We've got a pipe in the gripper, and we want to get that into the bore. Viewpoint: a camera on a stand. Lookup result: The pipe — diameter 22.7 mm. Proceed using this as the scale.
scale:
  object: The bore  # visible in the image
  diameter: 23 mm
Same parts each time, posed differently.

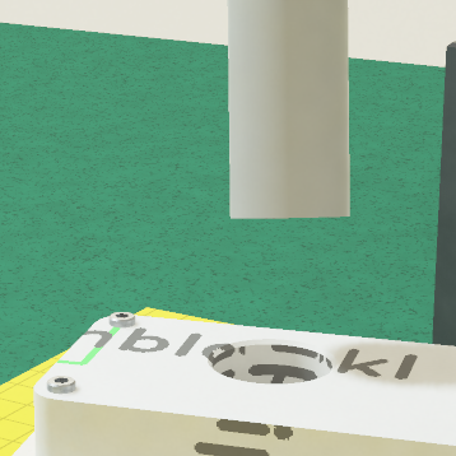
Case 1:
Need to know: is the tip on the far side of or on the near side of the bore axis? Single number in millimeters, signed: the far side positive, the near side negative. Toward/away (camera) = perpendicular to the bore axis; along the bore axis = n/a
7.8

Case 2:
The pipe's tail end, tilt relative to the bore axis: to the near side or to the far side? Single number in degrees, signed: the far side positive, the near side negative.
16

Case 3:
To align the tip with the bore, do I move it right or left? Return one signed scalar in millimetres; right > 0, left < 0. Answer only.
-2.8

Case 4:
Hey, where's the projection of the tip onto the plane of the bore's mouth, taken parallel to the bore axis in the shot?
(286, 347)

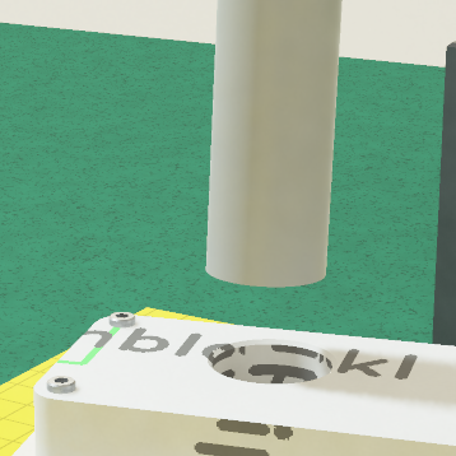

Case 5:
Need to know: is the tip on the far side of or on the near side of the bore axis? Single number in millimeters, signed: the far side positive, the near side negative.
1.1

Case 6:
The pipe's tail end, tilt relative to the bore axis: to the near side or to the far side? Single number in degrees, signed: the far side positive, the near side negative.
3

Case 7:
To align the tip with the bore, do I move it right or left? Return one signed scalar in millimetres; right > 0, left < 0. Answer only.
1.5

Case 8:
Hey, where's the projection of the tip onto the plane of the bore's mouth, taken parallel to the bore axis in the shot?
(263, 358)

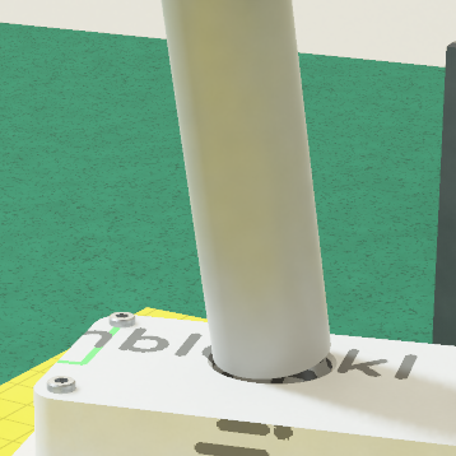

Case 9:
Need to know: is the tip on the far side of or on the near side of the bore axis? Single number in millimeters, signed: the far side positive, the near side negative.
0.0

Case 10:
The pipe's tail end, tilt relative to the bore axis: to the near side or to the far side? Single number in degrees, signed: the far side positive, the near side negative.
-9

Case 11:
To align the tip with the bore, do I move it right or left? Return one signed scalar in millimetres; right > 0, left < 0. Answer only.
0.1

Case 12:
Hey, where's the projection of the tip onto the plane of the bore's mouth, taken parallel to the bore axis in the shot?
(271, 360)

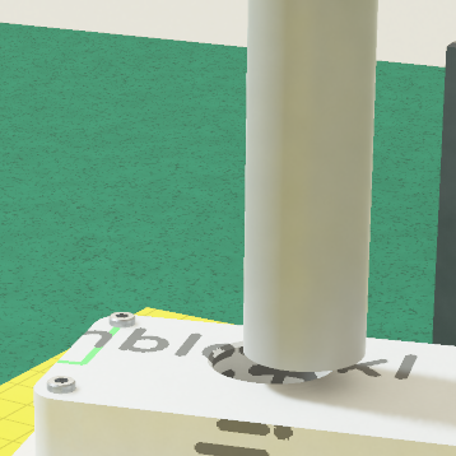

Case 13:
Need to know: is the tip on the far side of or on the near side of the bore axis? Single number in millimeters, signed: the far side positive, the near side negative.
-8.6

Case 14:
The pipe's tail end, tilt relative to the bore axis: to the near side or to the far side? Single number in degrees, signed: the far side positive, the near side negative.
0

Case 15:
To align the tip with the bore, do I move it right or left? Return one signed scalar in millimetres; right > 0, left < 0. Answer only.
-6.0

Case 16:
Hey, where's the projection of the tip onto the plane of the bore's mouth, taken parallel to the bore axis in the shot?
(303, 377)

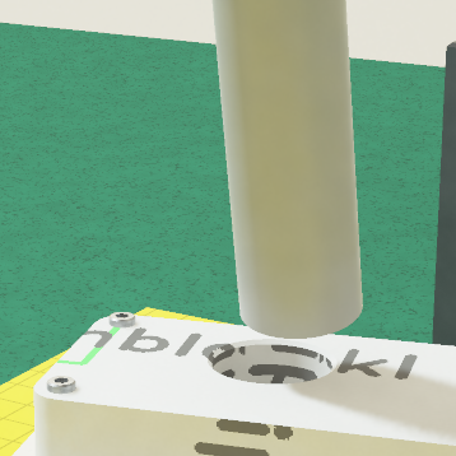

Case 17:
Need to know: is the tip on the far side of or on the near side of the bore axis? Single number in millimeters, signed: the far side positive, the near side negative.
-6.7

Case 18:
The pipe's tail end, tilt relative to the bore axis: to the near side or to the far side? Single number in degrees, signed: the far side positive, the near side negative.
-11

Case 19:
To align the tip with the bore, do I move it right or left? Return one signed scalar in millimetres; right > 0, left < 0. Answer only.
-5.2

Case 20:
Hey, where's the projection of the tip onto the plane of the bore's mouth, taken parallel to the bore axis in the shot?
(299, 374)

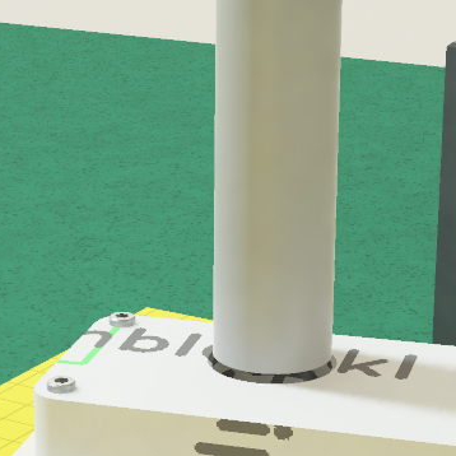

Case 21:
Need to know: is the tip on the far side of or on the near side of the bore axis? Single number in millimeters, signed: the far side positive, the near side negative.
0.0

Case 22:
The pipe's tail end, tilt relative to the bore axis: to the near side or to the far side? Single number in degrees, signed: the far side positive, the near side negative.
0

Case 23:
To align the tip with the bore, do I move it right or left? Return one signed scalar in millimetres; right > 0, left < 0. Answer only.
0.0

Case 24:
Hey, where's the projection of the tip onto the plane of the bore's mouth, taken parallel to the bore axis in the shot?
(271, 360)

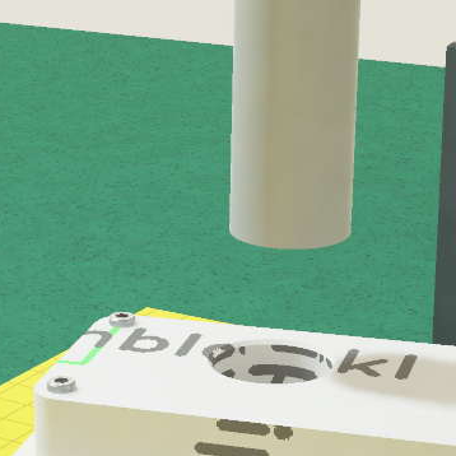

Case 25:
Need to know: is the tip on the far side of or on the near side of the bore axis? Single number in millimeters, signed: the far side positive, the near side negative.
2.1

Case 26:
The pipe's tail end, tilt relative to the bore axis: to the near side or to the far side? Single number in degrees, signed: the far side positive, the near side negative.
-1

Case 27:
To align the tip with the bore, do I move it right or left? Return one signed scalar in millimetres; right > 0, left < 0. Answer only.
-2.9

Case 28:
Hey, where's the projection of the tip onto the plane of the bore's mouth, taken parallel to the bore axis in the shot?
(287, 357)

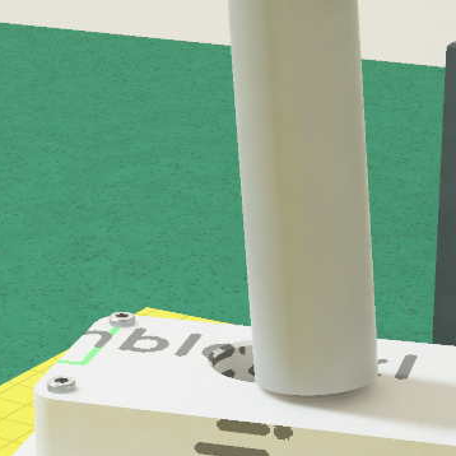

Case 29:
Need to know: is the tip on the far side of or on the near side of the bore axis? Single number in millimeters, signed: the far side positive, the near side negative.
-12.2

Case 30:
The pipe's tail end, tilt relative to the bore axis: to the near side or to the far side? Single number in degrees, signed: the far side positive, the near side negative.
3

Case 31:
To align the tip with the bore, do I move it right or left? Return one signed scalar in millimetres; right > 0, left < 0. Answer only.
-8.4

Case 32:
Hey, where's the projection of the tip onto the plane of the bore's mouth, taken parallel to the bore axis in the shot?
(315, 385)
